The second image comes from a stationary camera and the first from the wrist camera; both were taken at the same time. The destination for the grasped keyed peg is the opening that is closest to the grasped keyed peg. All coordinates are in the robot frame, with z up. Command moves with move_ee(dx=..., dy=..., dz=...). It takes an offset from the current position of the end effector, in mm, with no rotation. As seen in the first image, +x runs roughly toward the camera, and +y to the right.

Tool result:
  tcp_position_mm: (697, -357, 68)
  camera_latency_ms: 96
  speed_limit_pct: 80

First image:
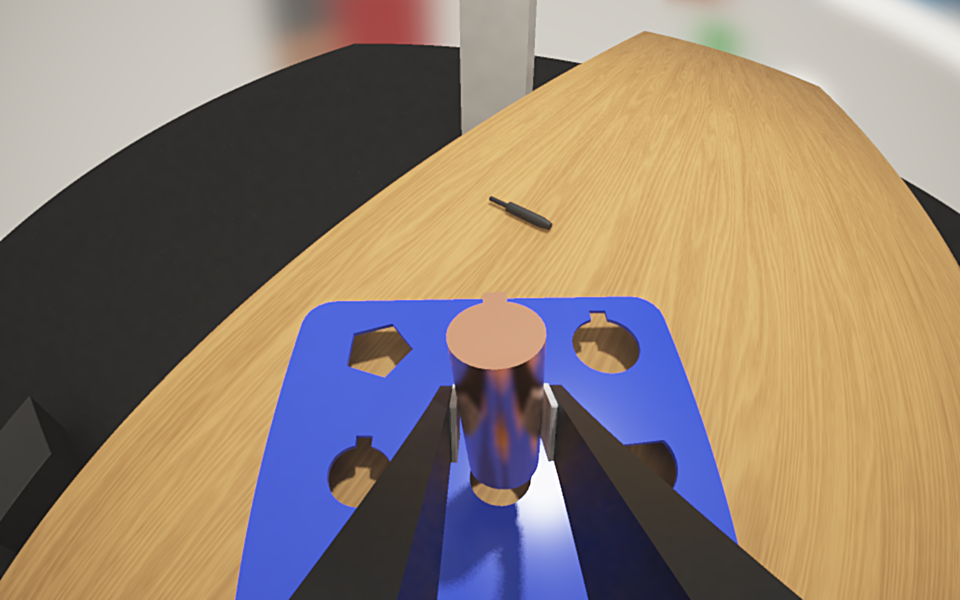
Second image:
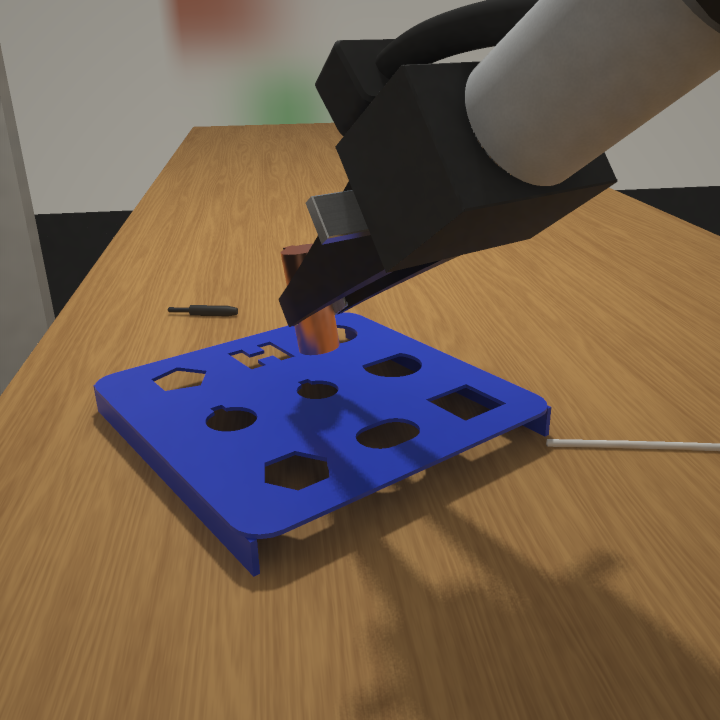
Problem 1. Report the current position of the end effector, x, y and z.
(697, -357, 68)
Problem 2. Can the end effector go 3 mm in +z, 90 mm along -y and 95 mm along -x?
move_ee(dx=-95, dy=-90, dz=3)
